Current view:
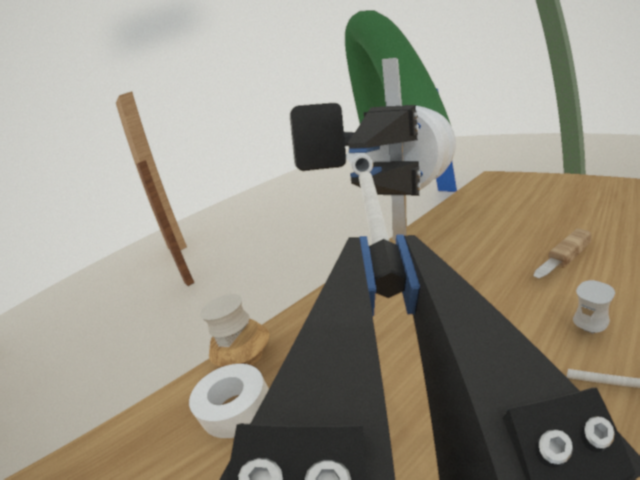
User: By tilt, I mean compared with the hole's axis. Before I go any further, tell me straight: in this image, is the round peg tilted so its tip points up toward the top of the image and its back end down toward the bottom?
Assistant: Yes

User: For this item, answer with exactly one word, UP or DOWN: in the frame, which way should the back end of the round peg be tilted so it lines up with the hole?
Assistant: UP

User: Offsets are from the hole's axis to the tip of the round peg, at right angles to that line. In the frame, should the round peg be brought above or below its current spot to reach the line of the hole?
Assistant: Above
